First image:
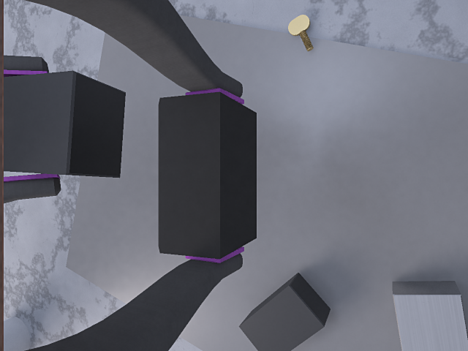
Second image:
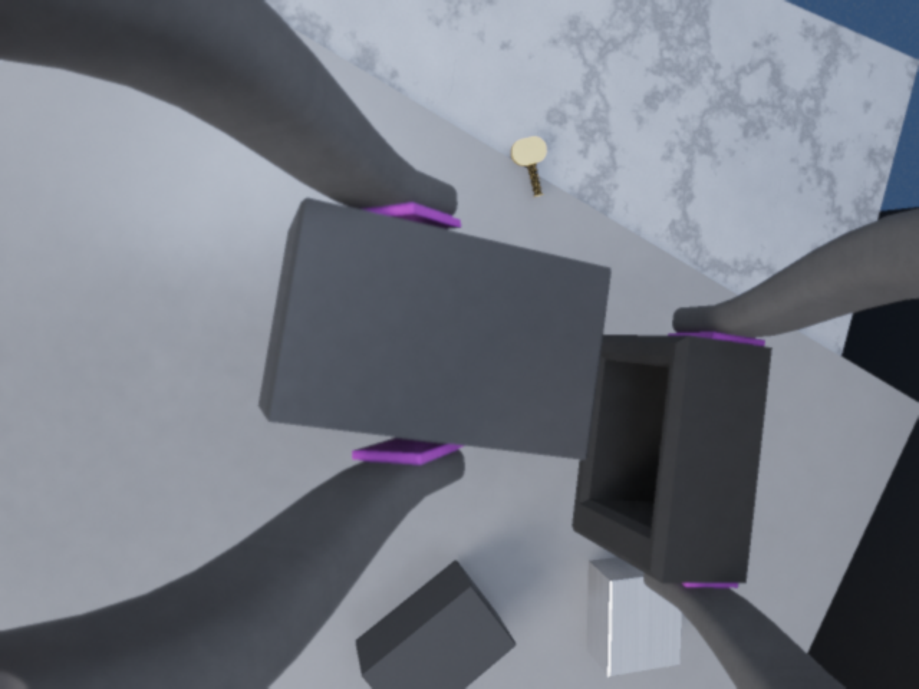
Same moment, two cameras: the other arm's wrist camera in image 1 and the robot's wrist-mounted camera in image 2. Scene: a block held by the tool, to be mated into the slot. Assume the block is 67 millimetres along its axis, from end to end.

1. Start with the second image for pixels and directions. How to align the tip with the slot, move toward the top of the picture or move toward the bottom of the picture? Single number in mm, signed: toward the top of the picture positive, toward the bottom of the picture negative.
-17.1
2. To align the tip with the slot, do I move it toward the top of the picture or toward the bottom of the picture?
down
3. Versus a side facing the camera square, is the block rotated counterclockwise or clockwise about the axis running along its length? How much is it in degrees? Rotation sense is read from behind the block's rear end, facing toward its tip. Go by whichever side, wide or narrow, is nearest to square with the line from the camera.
counterclockwise, 4.5°
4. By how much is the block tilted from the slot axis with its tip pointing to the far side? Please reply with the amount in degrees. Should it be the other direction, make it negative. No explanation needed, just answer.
0.0
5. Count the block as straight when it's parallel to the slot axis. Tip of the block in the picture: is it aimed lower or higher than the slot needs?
lower
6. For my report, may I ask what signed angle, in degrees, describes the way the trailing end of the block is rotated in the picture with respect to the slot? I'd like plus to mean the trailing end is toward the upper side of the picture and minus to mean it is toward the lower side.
+2.6°
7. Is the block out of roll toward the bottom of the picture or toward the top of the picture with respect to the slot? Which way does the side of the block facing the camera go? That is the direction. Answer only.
up
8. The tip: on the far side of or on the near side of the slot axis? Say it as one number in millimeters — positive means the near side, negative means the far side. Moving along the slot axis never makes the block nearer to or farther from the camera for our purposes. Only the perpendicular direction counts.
+20.3
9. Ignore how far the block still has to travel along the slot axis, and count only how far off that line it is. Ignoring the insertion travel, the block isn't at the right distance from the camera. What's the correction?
Move it farther from the camera.
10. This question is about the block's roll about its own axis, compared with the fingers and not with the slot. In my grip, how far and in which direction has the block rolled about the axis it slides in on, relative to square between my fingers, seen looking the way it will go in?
1.8° counterclockwise
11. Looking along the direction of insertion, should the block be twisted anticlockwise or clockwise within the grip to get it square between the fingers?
clockwise
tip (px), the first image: (100, 129)
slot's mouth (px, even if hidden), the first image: (182, 170)
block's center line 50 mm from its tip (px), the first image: (20, 129)
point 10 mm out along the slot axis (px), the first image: (164, 171)
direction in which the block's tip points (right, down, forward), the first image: [0.93, 0.04, -0.37]
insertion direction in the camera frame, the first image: [0.93, 0.00, -0.37]
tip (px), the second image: (566, 363)
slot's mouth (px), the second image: (621, 436)
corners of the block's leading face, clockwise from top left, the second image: (549, 287), (611, 272), (587, 456), (527, 440)
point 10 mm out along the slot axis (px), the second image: (589, 433)
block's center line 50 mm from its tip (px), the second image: (357, 327)
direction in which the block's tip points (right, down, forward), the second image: [0.93, 0.16, 0.32]
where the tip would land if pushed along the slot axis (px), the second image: (672, 376)
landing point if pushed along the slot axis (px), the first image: (158, 125)
